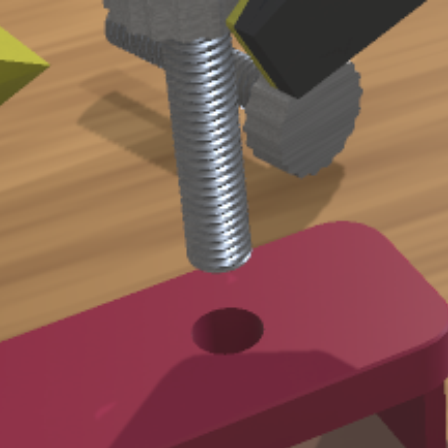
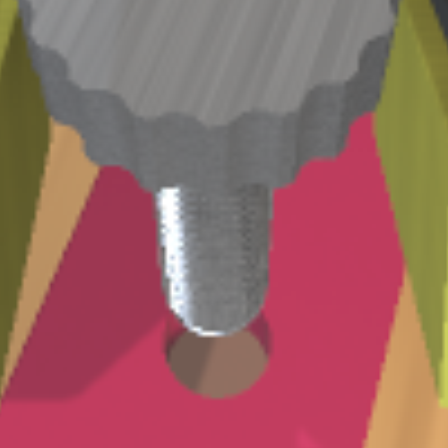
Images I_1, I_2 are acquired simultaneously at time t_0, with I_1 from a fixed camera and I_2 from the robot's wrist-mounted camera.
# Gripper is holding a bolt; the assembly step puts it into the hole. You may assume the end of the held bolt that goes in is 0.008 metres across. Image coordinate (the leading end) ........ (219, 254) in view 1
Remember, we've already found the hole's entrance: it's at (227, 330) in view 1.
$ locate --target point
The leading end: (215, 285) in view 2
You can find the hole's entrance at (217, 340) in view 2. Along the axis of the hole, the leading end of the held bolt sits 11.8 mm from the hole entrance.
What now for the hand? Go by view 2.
It's lined up and straight, so slide it straight in.
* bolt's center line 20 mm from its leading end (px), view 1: (204, 112)
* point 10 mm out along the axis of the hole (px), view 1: (220, 266)
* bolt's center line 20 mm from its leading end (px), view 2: (212, 162)
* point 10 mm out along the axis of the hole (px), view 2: (216, 294)
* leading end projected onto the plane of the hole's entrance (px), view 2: (216, 340)
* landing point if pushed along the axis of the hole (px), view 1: (227, 331)
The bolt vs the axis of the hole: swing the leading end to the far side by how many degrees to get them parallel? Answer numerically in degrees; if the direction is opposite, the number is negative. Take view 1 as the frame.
0.0
